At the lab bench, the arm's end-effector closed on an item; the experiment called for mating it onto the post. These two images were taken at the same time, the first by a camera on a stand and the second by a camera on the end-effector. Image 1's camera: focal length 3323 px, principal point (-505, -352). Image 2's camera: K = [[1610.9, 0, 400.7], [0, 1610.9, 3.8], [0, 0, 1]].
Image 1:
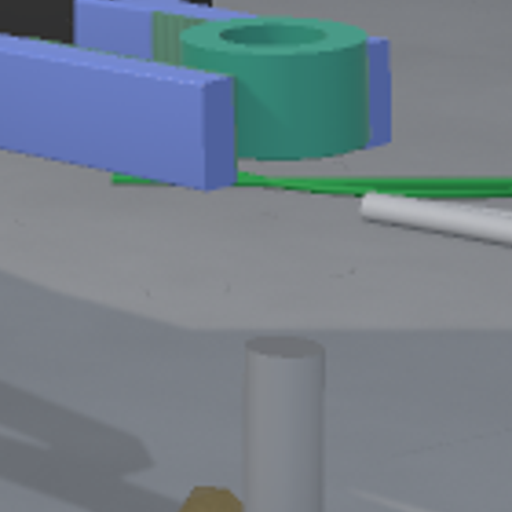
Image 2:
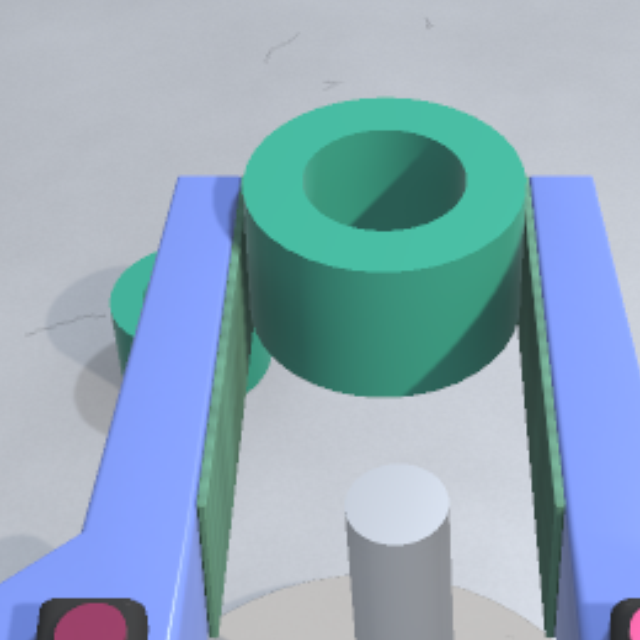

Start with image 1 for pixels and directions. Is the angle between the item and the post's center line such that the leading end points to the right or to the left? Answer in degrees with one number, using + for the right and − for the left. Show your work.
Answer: Leading end at (276, 139)
10 mm back along its center line: (274, 67)
If it were straight, that would be at (277, 67)
The difference has a component of 2.9 px to the left
At about 7.5 px/mm, that's 2.9 / 7.5 = 0.4 mm
Its back end leans asin(0.4 / 10) = 2° that way, so its leading end points to the right
Answer: 2

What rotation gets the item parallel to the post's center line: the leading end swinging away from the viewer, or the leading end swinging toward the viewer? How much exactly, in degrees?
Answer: Toward, 1°

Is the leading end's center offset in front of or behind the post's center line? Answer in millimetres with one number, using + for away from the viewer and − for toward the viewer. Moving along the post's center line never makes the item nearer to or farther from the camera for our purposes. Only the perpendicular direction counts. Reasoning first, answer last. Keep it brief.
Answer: Image 1: leading end at (276, 139), post at (284, 346)
Image 2: leading end at (385, 302), post at (396, 503)
Let g be the gap along the axis, d the offset away from image 1's camera, and s the offset to the right in image 1
s ≈ -1.4 mm
In image 1 it looks 27.9 mm out along the axis: 0.96 g + 0.27 d = 27.9
In image 2 it looks 0.0 mm across the axis (right is positive): -0.79 d - 0.61 s = 0.0
Solving: g = 28.8 mm, d = 1.1 mm
Answer: 1.1
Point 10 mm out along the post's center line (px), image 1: (285, 275)
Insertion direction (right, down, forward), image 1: [0.01, 1.00, 0.07]
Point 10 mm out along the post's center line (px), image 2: (392, 433)
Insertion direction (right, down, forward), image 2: [0.04, 0.86, 0.51]
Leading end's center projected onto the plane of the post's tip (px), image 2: (397, 516)
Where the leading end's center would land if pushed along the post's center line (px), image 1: (273, 343)

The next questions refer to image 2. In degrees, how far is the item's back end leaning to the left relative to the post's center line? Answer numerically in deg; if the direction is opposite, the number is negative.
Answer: -2
